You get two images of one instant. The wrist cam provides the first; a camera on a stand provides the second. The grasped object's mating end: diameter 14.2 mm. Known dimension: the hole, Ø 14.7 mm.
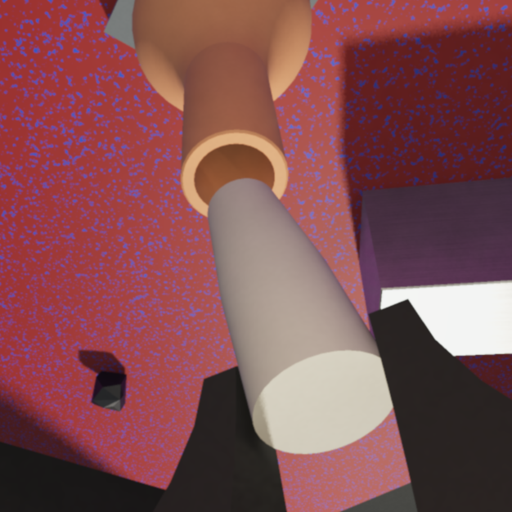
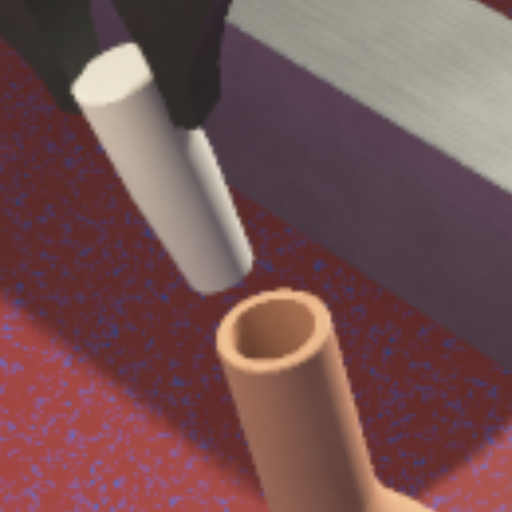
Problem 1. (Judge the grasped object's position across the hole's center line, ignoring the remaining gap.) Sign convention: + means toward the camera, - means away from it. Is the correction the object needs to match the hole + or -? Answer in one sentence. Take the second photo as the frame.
The correction is -.
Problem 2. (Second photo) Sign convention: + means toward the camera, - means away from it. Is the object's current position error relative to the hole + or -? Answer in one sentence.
The error is +.
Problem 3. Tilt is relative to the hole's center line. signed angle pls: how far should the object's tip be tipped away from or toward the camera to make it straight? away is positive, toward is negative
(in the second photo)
+6°
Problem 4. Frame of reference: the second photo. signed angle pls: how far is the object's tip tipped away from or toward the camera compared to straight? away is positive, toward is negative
-6°
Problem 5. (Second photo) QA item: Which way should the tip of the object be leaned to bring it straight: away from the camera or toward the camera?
The tip should be leaned 6° away from the camera.
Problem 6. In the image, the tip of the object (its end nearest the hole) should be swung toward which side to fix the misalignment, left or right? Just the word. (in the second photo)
left
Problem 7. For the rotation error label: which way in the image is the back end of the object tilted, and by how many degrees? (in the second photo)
Left, 8°
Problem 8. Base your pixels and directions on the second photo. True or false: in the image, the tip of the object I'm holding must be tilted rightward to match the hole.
False
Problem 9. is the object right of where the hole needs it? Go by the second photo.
no
